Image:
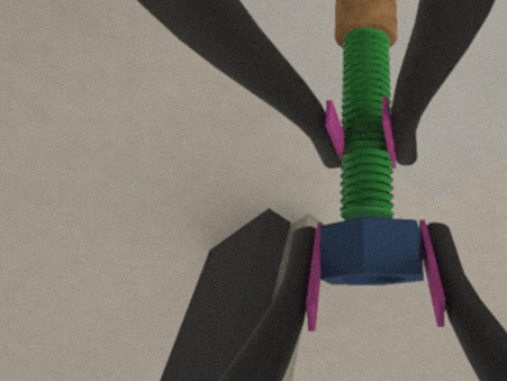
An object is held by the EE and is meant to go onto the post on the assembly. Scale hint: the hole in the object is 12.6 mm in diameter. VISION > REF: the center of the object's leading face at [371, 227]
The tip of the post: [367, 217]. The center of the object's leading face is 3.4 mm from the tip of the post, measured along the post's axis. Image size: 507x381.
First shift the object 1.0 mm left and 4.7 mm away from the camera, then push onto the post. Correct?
Yes. It's already straight, so go ahead.

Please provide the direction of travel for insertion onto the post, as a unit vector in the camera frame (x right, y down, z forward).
[0.00, -0.90, 0.44]

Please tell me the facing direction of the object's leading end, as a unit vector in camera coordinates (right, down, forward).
[-0.02, -0.91, 0.41]

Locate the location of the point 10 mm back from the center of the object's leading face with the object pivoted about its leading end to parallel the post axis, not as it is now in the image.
[372, 278]

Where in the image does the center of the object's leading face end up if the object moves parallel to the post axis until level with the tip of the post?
[371, 211]
